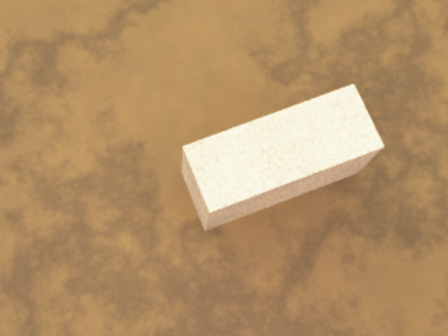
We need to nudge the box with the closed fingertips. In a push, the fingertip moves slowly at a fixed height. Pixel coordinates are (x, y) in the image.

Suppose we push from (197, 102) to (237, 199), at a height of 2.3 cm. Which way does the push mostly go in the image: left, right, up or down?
down

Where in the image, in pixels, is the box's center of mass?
(275, 160)

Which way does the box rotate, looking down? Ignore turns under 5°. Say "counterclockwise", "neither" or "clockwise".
counterclockwise
